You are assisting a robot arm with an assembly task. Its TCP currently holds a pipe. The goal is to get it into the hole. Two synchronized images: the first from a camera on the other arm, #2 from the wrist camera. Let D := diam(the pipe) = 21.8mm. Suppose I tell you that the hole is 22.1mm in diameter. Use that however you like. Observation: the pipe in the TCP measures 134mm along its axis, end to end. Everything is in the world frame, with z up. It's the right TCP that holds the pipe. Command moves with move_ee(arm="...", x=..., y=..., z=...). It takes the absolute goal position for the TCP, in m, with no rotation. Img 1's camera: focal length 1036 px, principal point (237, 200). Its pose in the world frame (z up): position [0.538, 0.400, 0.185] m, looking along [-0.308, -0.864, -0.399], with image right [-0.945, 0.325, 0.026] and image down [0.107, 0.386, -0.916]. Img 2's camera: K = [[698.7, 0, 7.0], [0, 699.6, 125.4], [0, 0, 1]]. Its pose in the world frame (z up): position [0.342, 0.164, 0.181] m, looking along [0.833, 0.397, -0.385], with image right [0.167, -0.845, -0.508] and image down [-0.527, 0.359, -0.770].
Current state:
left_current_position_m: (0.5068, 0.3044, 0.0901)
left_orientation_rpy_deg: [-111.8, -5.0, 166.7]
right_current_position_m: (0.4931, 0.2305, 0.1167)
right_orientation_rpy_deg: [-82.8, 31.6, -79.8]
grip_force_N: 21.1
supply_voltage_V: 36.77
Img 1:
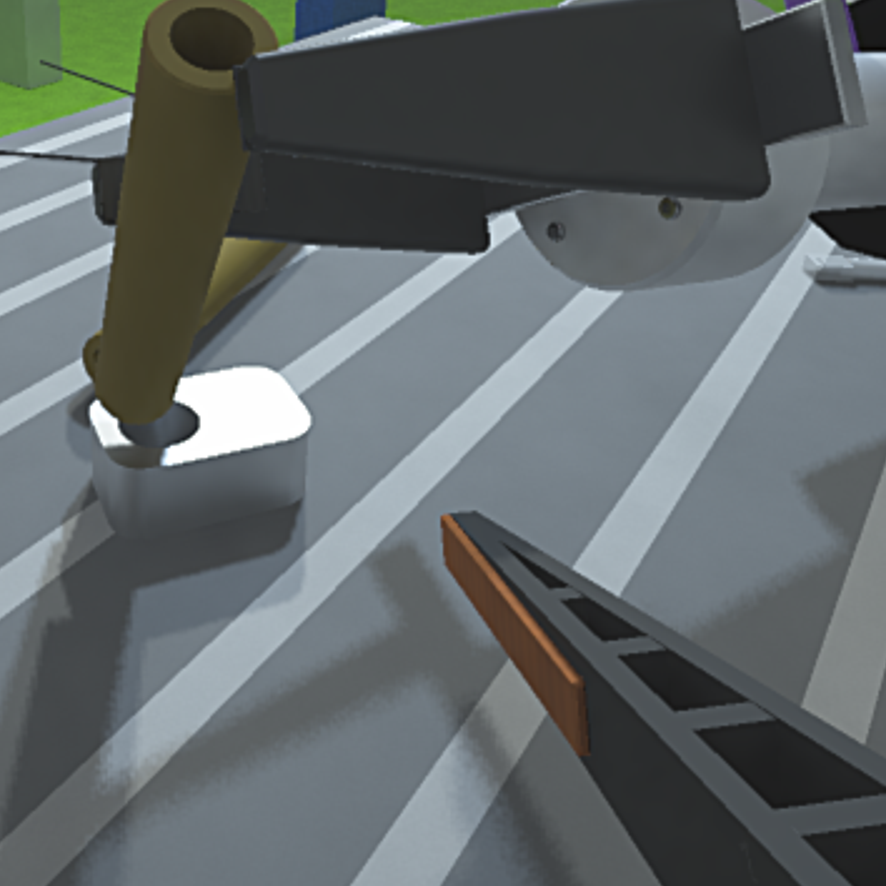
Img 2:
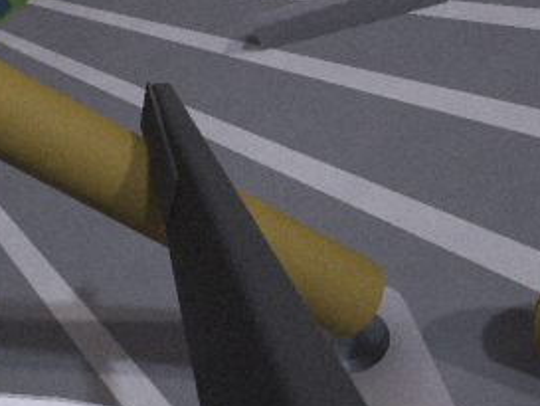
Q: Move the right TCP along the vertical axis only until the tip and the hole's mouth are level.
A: move_ee(arm="right", x=0.4931, y=0.2305, z=0.1080)
